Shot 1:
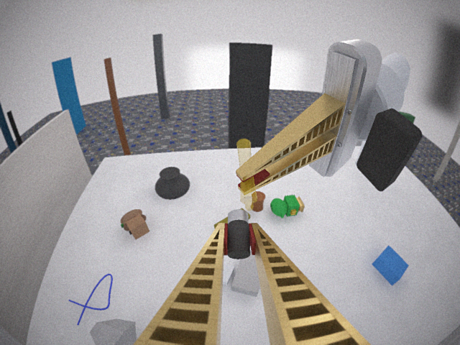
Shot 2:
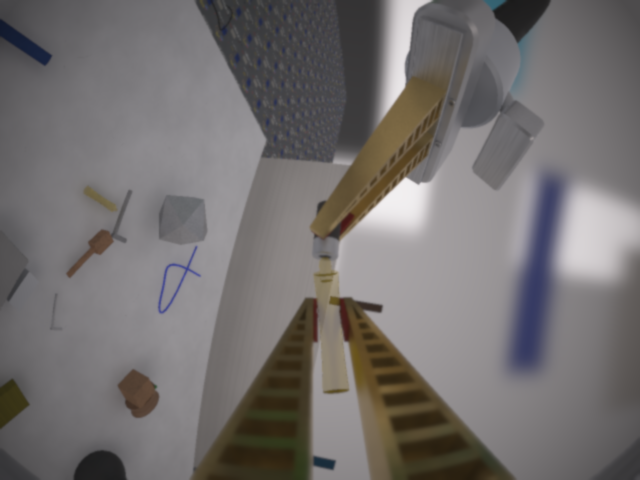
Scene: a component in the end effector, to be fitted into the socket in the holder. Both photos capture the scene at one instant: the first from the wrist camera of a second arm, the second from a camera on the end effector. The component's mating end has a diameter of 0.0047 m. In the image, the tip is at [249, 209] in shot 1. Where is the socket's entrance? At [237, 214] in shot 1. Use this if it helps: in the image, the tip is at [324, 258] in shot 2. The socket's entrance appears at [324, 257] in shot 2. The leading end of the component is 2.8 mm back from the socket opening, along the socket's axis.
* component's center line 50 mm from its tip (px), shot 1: [243, 144]
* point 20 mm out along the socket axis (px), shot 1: [237, 187]
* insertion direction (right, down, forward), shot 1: [0.00, 0.69, -0.73]
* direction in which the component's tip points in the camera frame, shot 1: [0.03, 0.80, -0.60]
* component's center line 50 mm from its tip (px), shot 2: [335, 389]
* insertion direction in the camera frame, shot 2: [0.09, -0.92, 0.37]
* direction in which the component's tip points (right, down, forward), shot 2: [-0.08, -0.93, 0.37]
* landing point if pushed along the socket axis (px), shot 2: [325, 251]
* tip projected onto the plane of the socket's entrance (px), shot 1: [249, 213]
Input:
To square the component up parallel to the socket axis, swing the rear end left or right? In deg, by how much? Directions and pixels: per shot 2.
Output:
left, 10 deg
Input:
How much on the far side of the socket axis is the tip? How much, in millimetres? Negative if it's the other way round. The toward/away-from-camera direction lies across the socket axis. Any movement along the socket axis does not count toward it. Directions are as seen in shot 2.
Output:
-6.6
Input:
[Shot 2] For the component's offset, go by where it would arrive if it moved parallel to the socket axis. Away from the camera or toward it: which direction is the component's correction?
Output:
Away from the camera.
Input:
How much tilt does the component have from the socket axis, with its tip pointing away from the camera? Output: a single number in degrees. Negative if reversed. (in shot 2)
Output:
0
